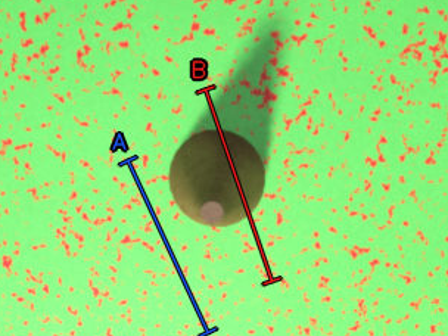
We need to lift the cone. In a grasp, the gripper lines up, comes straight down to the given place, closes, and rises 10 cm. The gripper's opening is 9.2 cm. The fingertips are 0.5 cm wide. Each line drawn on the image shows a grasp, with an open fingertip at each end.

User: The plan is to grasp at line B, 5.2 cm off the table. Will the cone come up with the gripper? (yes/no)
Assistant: no
